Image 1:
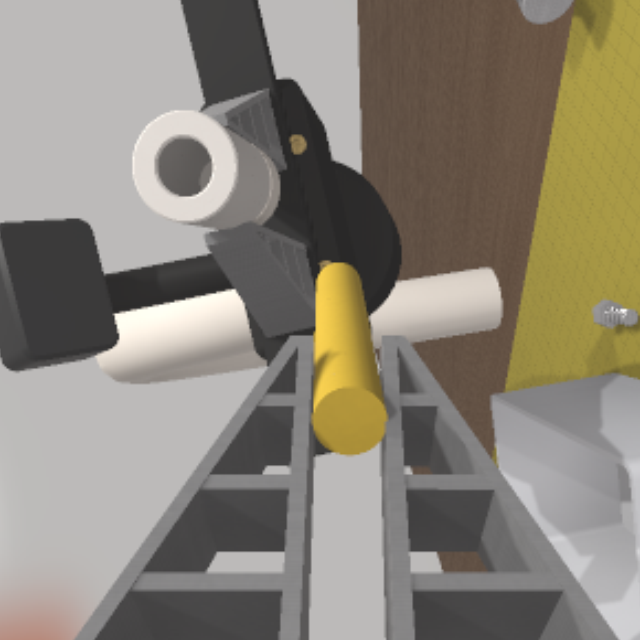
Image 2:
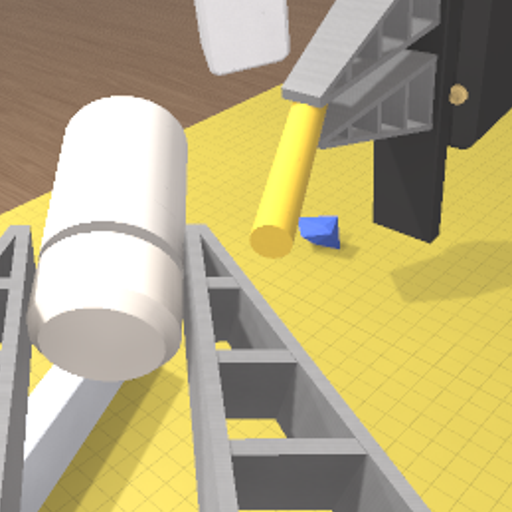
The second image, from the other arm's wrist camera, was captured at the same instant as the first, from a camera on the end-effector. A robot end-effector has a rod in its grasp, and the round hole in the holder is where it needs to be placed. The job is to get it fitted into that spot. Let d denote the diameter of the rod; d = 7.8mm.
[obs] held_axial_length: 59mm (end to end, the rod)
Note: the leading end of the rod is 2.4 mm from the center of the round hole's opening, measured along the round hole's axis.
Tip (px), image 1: (338, 284)
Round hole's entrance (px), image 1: (184, 167)
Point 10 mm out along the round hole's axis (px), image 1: (164, 159)
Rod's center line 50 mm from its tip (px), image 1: (347, 391)
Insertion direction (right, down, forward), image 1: [0.12, -0.16, 0.98]
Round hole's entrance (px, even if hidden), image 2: (125, 146)
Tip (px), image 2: (270, 242)
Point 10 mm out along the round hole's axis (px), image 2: (130, 107)
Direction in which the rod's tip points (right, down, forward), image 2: [-0.34, 0.65, -0.68]
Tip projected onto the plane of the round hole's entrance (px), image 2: (271, 252)
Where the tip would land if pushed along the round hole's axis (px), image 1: (340, 284)
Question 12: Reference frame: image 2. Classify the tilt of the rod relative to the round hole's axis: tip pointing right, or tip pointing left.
Left
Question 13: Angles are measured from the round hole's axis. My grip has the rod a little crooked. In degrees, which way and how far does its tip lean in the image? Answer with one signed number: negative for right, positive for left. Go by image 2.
14°
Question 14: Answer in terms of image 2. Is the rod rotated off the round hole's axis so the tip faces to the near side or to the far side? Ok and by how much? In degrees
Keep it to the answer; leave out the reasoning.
Near side, 7°
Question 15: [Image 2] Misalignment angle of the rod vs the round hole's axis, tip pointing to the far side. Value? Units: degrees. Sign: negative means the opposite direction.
-7
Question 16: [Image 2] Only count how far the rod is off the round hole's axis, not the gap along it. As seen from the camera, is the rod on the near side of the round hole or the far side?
far
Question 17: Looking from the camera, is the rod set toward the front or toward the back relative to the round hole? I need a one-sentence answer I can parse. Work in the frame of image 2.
It is set toward the back.
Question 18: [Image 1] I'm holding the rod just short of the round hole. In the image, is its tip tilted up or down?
Up
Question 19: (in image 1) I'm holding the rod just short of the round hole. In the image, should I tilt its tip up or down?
Down
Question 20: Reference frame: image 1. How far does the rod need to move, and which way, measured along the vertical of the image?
20.5 mm toward the top
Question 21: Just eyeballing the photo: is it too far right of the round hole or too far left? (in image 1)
It's too far right.
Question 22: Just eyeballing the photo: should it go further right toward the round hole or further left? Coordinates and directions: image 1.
It should go further left.
